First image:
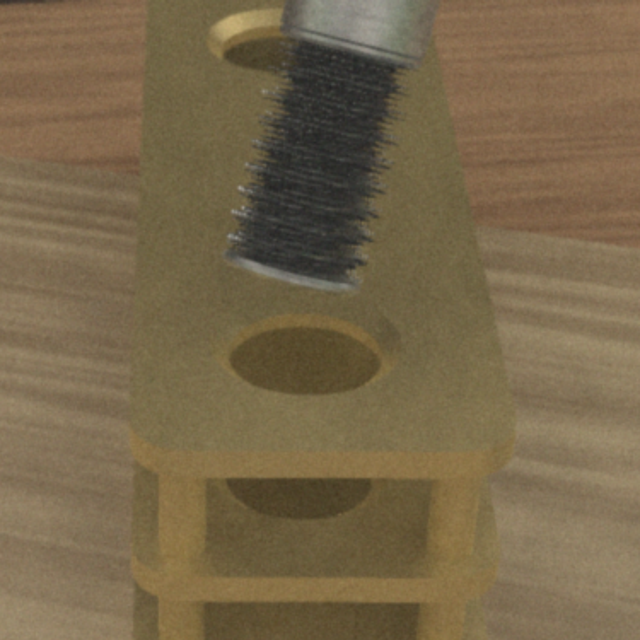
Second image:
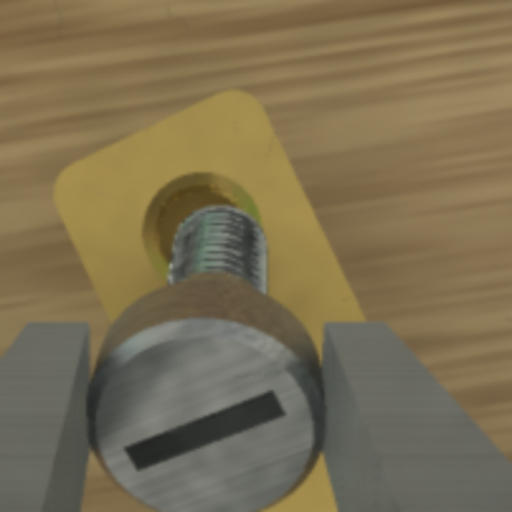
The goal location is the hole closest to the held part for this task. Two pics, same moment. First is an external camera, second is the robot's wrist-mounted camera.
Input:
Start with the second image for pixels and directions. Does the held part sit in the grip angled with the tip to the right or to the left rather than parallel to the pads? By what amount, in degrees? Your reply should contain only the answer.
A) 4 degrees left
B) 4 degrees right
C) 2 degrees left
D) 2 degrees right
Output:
B
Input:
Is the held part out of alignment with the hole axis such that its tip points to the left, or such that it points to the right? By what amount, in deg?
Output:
right, 3 degrees
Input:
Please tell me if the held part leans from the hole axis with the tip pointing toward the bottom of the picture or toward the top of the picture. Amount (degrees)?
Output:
up, 26 degrees
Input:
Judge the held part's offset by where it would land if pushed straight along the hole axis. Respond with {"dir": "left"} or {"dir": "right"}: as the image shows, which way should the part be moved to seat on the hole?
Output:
{"dir": "left"}
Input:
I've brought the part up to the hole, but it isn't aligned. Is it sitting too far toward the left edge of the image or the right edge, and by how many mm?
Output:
The right edge, 3.2 mm
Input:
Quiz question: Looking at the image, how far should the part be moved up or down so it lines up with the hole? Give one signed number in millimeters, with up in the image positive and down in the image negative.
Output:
+2.6 mm
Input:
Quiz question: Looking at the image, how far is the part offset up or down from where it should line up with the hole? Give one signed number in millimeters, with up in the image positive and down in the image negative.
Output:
-2.6 mm
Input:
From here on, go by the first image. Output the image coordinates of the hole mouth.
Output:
(305, 341)
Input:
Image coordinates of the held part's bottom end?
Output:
(289, 277)
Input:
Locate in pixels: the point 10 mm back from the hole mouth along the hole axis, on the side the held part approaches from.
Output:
(309, 260)
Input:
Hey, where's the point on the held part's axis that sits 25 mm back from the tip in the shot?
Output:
(351, 43)
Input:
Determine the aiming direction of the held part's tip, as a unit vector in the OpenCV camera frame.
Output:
[-0.24, 0.93, 0.28]
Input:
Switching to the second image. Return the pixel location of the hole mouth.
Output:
(202, 231)
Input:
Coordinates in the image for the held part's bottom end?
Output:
(221, 246)
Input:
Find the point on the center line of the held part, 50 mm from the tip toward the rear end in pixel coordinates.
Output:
(205, 412)
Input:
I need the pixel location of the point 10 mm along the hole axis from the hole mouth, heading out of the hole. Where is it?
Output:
(202, 230)
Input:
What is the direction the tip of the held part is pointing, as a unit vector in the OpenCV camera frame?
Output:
[0.07, -0.41, 0.91]
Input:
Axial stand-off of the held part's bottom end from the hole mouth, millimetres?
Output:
5.8 mm
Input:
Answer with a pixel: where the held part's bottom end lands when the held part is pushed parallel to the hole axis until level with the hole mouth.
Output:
(221, 246)
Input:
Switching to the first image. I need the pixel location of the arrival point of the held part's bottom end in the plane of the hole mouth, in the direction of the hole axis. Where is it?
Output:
(287, 323)
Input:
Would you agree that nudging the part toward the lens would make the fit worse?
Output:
No
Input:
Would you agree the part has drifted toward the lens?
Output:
No
